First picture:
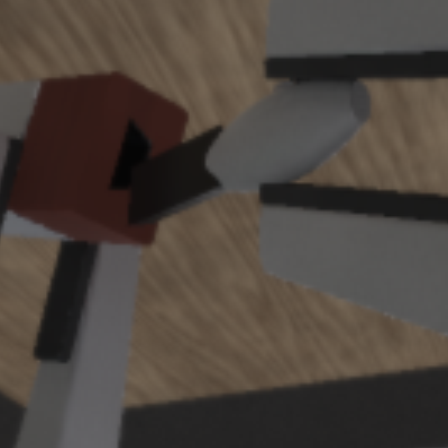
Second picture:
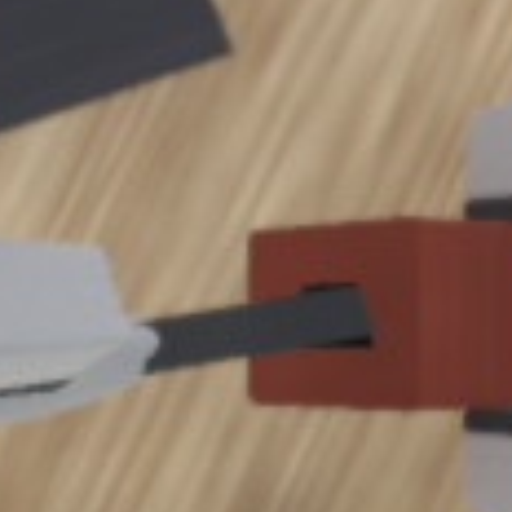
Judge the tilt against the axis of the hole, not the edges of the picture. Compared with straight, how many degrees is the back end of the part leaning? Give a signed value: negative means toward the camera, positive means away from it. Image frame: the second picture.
+14°
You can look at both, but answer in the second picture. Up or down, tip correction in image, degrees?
Down 9°
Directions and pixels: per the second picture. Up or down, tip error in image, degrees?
Up 9°
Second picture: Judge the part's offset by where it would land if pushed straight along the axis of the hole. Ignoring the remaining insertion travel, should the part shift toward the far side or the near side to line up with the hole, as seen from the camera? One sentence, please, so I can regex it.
It should shift toward the far side.
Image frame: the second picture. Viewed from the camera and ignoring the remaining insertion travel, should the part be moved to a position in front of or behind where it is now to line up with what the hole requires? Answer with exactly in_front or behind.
behind
